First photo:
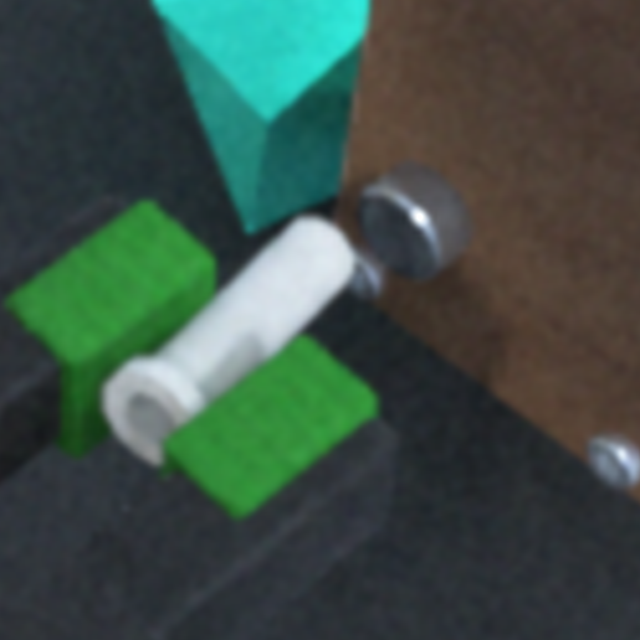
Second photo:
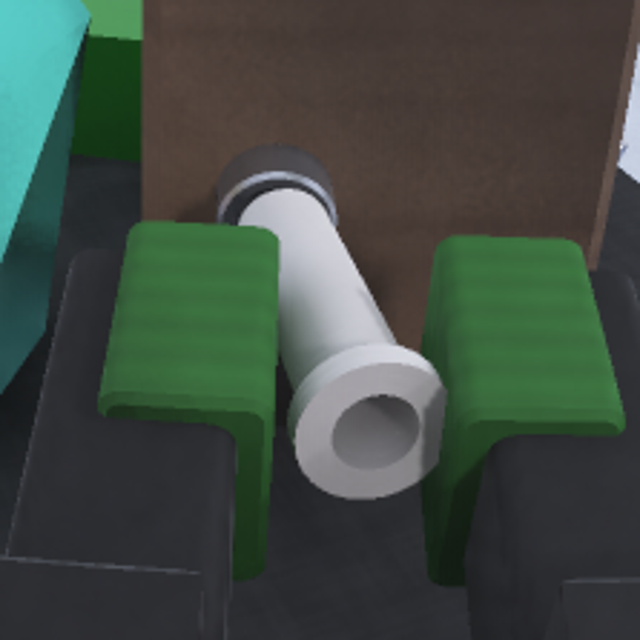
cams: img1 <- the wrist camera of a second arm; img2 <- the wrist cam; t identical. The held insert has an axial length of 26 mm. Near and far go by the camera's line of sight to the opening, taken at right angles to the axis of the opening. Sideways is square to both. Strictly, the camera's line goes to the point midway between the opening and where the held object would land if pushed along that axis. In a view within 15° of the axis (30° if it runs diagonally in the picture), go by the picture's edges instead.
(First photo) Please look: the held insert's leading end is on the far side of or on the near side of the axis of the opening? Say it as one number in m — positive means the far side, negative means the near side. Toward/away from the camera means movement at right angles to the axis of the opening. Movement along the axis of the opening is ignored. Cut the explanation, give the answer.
-0.0057
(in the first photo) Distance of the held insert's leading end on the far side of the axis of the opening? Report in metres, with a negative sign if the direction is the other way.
-0.0057
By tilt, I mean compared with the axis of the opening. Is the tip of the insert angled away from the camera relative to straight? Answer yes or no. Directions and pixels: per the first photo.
yes
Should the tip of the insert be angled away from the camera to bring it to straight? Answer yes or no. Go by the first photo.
no
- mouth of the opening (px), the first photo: (395, 236)
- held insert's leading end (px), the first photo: (320, 252)
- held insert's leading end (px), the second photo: (283, 231)
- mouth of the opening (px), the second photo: (276, 225)
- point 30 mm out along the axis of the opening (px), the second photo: (298, 486)
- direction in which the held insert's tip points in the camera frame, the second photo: [-0.19, -0.32, 0.93]
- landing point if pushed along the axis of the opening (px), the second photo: (276, 156)
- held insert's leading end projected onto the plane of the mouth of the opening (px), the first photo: (400, 186)
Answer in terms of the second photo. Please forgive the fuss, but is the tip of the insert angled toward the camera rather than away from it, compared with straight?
No
